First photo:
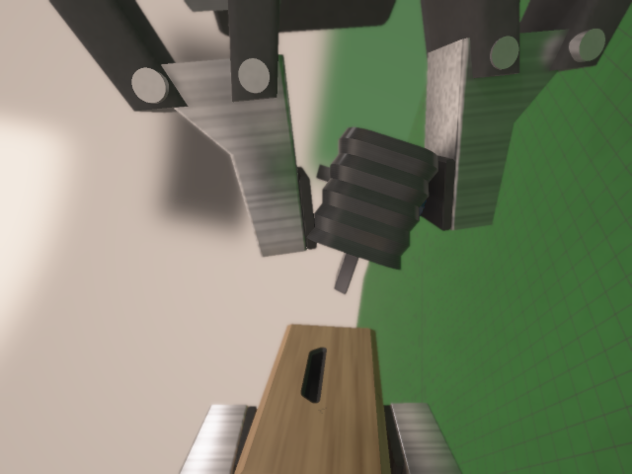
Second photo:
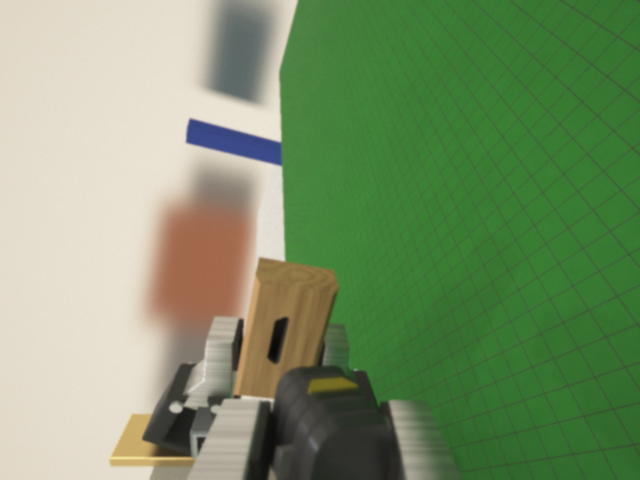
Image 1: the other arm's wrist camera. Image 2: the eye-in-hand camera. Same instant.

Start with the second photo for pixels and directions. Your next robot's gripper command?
Tilt the held piece's rear end 19 deg left and 10 deg away from the camera, pivoting on its tip. Move the held piece 5.7 mm left. Then slide it straight in.
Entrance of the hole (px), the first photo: (314, 371)
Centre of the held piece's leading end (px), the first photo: (340, 283)
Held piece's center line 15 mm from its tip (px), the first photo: (362, 219)
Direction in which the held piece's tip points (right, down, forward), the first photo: [-0.32, 0.94, 0.13]
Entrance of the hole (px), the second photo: (277, 340)
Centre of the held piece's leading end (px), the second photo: (295, 395)
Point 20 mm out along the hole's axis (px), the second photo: (275, 384)
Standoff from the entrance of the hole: 23.6 mm
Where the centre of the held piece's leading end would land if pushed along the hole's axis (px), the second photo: (294, 341)
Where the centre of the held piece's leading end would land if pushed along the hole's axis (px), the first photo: (337, 371)

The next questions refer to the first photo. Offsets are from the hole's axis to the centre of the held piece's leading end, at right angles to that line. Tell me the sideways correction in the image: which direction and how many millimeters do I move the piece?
Left, 5.7 mm

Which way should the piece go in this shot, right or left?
It should go left.
